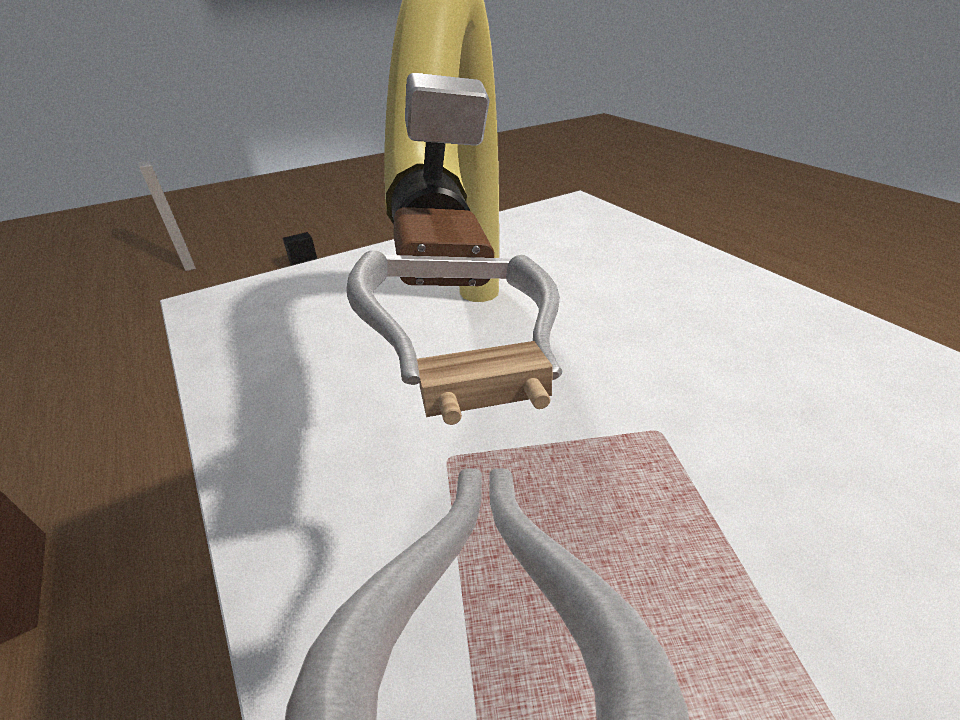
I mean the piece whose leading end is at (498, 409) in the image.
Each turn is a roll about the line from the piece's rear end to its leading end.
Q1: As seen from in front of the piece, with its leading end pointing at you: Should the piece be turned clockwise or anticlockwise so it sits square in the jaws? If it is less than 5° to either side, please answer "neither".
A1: clockwise
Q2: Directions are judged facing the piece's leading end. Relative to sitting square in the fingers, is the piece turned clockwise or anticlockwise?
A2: anticlockwise
